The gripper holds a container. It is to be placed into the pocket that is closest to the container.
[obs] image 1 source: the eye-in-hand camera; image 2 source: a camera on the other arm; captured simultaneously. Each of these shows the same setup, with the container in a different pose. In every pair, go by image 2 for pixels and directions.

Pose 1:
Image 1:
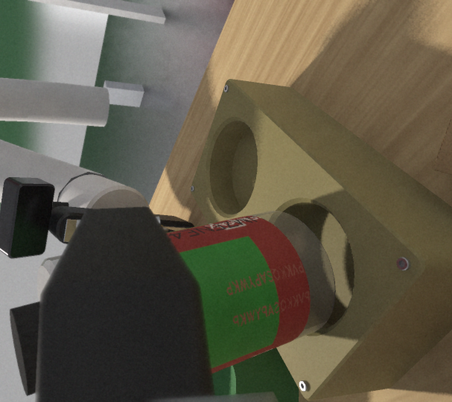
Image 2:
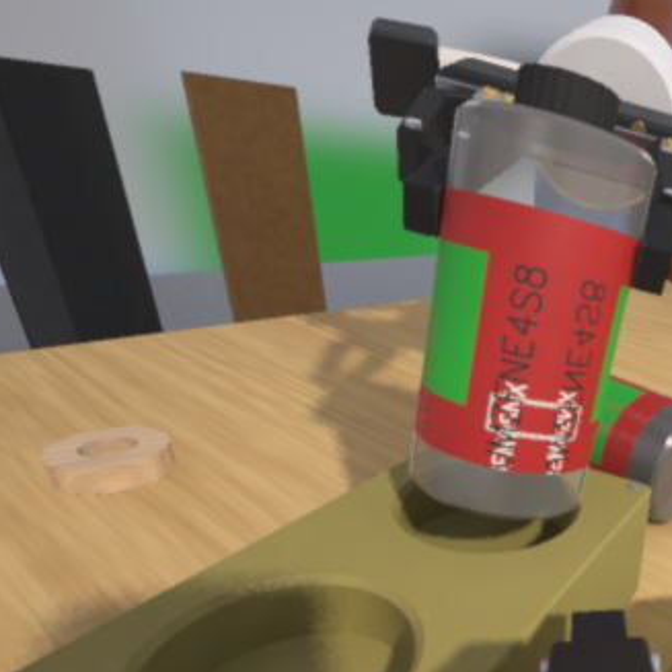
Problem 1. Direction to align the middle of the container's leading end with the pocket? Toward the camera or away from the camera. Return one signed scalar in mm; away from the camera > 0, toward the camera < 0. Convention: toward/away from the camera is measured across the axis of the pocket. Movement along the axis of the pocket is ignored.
1.4

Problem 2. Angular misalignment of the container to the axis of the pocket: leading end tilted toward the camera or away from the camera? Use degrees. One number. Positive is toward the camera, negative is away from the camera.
8

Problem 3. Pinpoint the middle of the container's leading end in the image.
[497, 486]

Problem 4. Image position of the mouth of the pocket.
[489, 501]

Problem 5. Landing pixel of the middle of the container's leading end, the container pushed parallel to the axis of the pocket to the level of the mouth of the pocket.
[497, 503]

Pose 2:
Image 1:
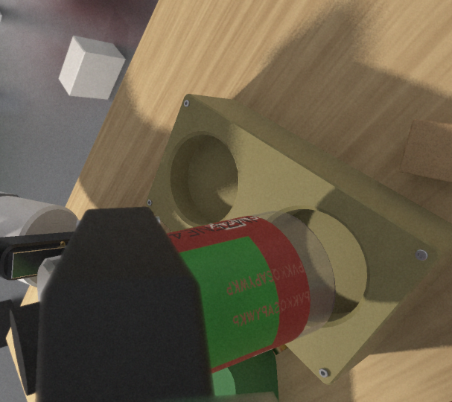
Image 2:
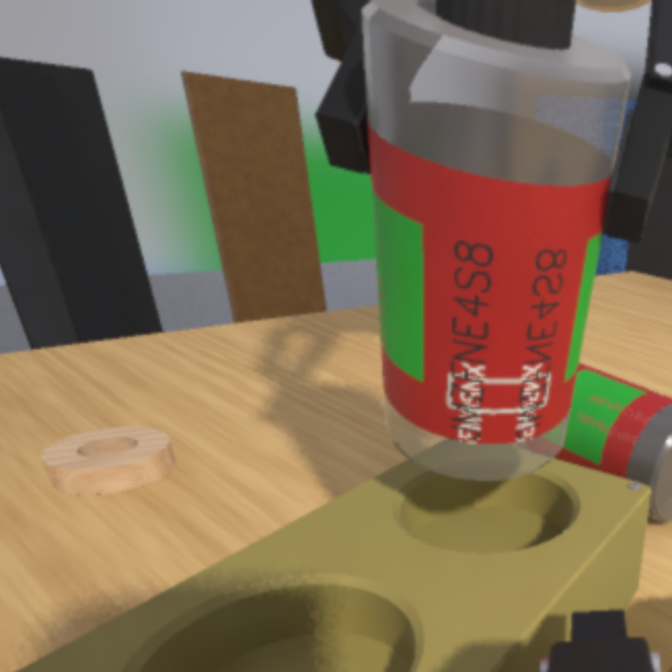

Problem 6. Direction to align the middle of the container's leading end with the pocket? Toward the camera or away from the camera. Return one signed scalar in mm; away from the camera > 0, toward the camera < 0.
-4.5

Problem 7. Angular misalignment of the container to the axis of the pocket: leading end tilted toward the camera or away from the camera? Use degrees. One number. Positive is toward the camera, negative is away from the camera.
-14

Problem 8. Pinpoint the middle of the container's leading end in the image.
[478, 427]

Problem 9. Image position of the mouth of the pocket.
[489, 501]

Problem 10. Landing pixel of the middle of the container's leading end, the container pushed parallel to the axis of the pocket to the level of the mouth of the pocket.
[480, 494]
